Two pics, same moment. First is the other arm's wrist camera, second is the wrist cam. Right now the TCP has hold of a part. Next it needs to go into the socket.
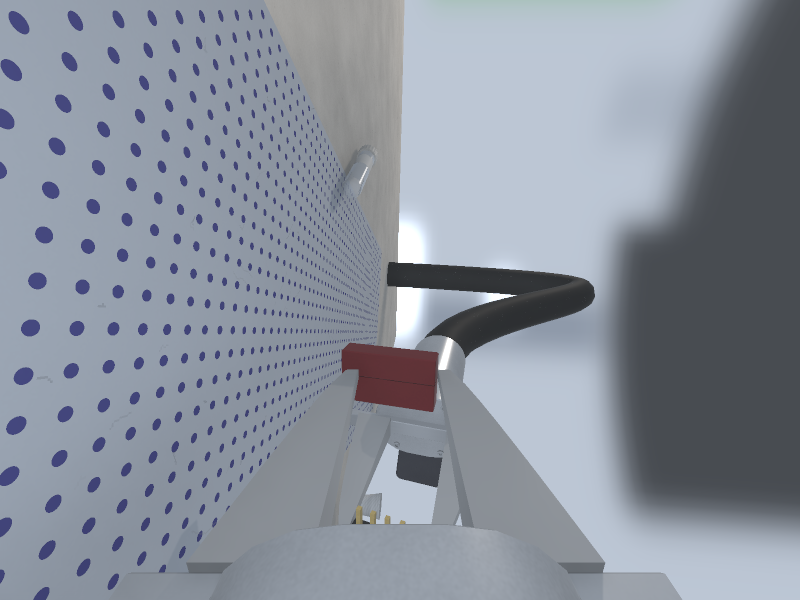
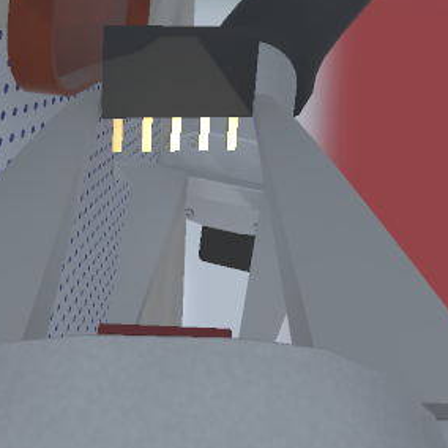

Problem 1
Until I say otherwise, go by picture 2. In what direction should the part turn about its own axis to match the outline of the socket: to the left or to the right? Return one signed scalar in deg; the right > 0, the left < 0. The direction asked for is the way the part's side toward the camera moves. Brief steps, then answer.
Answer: Across its leading end, its midline runs from [112, 149] to [234, 147]
Matched to the socket, that would run from [113, 145] to [235, 151]
So it's rolled about 8° to the right
=> -8
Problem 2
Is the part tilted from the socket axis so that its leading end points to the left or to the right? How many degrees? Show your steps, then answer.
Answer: Leading end at [174, 148]
30 mm back along its center line: [180, 46]
If it were straight, that would be at [179, 47]
The difference has a component of 0.6 px to the right
At about 3.73 px/mm, that's 0.6 / 3.73 = 0.2 mm
Its rear end leans asin(0.2 / 30) = 0° that way
=> 0 degrees
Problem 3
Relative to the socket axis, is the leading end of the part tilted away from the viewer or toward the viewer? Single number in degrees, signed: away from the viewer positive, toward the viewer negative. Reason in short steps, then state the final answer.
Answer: If it were straight, the part would be seen about 59° from end-on
It's seen about 61° from end-on
Its rear end leans 61 - 59 = 2° away from the viewer, so its leading end points toward the viewer
=> -2
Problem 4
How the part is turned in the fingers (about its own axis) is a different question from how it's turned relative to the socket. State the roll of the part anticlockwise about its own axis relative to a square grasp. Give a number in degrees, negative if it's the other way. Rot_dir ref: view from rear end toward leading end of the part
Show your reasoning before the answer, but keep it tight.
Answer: Across its leading end, its midline runs from [112, 149] to [234, 147]
Square in the fingers, that would run from [113, 145] to [235, 151]
So it's rolled about 8° anticlockwise
=> 8
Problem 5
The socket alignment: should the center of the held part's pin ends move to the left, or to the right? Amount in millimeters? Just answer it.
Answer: Left, 0.1 mm
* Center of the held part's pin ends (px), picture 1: [387, 517]
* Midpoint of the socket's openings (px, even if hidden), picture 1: [389, 400]
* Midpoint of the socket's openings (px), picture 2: [164, 338]
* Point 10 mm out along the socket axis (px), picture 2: [166, 312]
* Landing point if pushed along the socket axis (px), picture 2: [165, 338]
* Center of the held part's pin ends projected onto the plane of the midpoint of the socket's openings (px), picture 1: [389, 400]
